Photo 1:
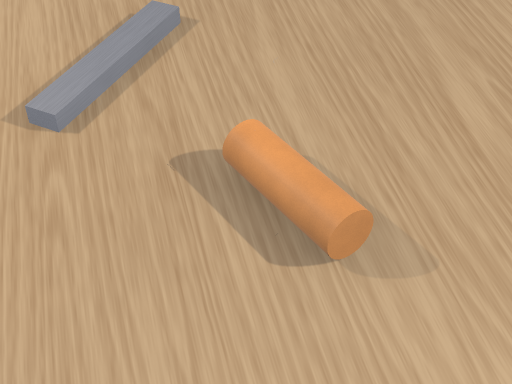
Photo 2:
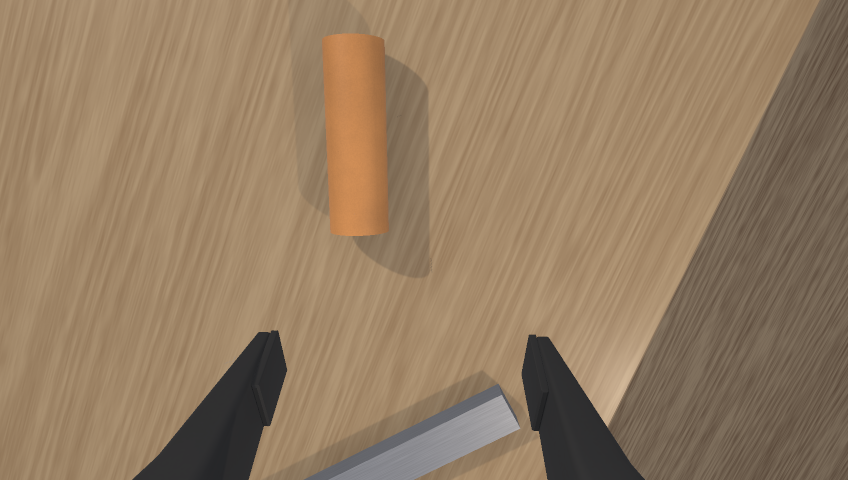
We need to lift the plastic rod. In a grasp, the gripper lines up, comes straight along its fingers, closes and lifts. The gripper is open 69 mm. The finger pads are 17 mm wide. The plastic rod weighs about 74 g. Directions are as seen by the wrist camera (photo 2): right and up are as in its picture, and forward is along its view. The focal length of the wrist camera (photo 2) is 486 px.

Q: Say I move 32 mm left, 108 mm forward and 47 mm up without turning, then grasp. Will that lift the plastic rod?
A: No

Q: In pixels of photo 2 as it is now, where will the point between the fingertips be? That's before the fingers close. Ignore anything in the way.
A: (349, 210)

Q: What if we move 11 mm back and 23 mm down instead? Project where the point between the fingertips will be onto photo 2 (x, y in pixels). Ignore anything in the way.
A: (402, 448)

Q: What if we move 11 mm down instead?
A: (403, 390)

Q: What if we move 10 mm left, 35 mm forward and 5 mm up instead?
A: (379, 315)

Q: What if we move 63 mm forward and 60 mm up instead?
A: (410, 173)

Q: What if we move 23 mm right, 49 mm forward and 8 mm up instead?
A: (467, 302)

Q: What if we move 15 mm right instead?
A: (457, 352)

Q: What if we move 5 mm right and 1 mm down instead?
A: (421, 356)
